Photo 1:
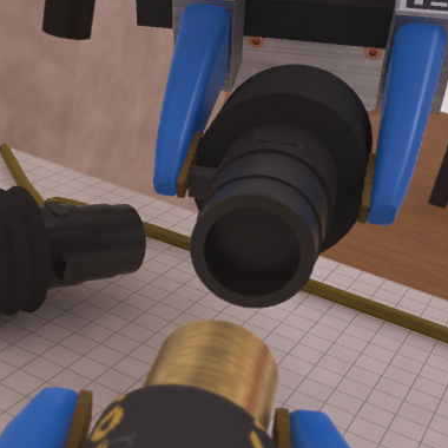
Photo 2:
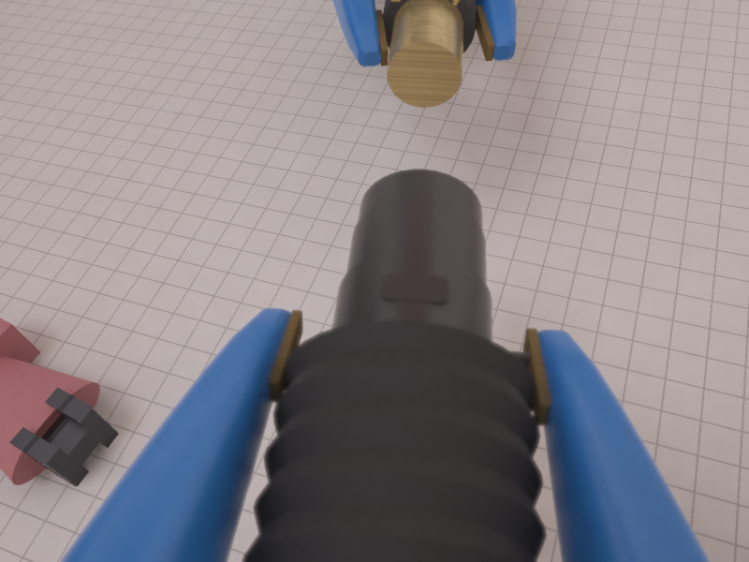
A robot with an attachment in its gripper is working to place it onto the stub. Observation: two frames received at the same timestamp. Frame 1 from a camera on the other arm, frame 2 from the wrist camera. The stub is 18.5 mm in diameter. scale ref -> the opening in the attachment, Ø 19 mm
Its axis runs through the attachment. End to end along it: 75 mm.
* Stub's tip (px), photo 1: (216, 374)
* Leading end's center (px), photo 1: (251, 253)
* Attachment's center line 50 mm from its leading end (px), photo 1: (281, 170)
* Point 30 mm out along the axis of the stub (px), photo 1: (247, 285)
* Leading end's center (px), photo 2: (420, 214)
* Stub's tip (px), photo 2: (424, 76)
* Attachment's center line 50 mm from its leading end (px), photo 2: (403, 442)
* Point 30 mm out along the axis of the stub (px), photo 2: (417, 157)
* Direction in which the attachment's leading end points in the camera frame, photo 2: [0.10, -0.78, 0.62]
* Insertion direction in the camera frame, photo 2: [0.10, -0.78, 0.62]
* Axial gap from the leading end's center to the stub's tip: 46.1 mm
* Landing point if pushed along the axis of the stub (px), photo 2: (430, 80)
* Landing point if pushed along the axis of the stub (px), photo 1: (205, 377)
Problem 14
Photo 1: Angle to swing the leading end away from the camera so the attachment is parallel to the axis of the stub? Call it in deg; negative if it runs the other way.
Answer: 0
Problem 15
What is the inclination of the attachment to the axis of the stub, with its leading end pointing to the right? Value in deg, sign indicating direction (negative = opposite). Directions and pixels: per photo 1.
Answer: 0
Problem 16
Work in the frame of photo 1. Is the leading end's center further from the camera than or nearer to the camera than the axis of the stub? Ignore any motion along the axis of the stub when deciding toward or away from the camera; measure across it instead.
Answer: Further
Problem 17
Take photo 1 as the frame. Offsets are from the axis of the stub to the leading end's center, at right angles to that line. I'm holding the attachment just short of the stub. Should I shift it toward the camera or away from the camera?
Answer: I should shift it toward the camera.
